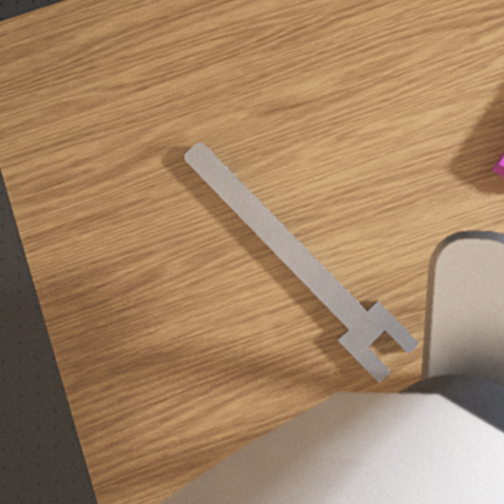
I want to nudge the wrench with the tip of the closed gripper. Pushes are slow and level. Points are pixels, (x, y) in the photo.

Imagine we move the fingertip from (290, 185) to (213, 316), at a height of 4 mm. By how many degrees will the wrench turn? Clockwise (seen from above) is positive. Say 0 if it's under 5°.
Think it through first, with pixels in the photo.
In the photo, it goes mostly down.
The center of mass is at (303, 263).
The push's line passes left of the center of mass.
Pushing down, left of the center of mass, turns it counterclockwise.
Answer: -50
